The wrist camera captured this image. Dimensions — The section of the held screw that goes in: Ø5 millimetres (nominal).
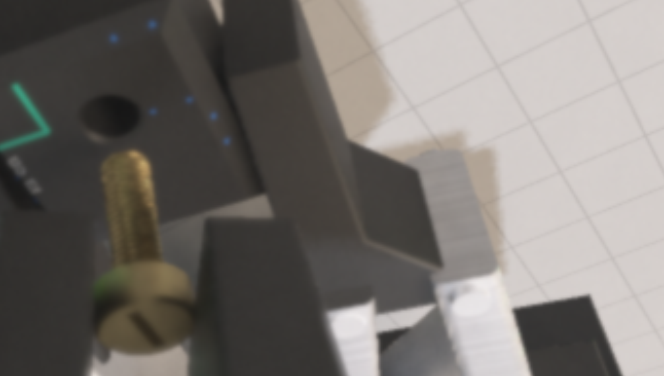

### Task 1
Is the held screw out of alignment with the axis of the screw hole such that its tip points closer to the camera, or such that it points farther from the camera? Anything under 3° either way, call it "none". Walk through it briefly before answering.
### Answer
Tip at (125,167)
20 mm back along its center line: (146,326)
If it were straight, that would be at (123,326)
The difference has a component of 0.4 px farther from the camera
At about 6.3 px/mm, that's 0.4 / 6.3 = 0.1 mm
Its back end leans asin(0.1 / 20) = 0° that way
Final answer: none
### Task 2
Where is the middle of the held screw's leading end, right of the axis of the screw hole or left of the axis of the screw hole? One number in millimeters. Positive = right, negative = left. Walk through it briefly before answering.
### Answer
Tip at (125,167), screw hole at (110,119)
Gap along the axis ≈ 5.2 mm
Pushed straight in, it lands at (125,132)
Its miss has a component of 14.8 px right
Scale that way ≈ 9.38 px/mm
Offset = 14.8 / 9.38 = 1.6 mm
Final answer: 1.6
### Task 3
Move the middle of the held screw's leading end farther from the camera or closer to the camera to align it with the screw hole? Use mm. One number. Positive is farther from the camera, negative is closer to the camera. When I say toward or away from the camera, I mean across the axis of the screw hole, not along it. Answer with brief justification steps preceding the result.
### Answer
Tip at (125,167), screw hole at (110,119)
Gap along the axis ≈ 5.2 mm
Pushed straight in, it lands at (125,132)
Its miss has a component of 12.4 px farther from the camera
Scale that way ≈ 6.85 px/mm
Offset = 12.4 / 6.85 = 1.8 mm
Final answer: -1.8
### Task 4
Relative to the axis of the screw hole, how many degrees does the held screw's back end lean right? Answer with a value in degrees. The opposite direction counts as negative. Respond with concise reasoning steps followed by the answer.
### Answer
Tip at (125,167)
20 mm back along its center line: (146,326)
If it were straight, that would be at (123,326)
The difference has a component of 22.7 px right
At about 11.09 px/mm, that's 22.7 / 11.09 = 2.0 mm
Its back end leans asin(2.0 / 20) = 6° that way, so its tip points left
Final answer: 6
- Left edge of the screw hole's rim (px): (81,119)
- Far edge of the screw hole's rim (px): (110,140)
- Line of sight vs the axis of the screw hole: 43°
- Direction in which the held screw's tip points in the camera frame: [-0.10, -0.76, 0.64]
